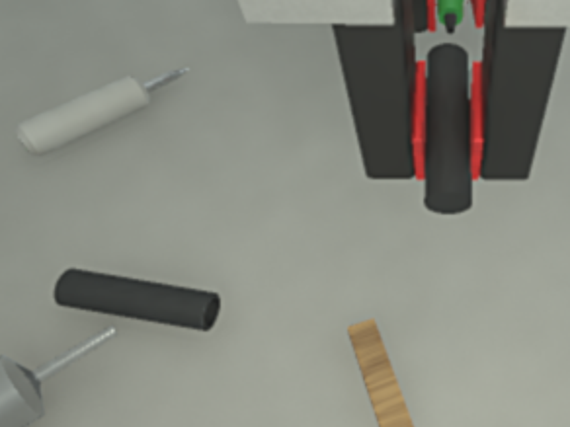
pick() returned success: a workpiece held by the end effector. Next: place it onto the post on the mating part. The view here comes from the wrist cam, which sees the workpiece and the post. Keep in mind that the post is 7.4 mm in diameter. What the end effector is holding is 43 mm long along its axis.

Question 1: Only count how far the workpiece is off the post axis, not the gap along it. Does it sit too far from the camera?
Yes.
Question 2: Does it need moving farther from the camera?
No.
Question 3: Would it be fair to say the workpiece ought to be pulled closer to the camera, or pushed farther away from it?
pulled
